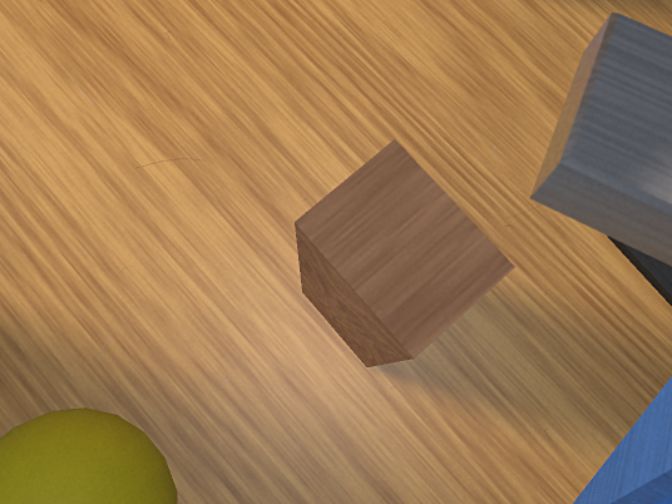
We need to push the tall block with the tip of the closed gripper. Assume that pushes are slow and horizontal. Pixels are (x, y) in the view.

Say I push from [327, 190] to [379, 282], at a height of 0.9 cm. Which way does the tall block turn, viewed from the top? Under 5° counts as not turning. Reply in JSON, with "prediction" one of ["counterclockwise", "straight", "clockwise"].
{"prediction": "clockwise"}
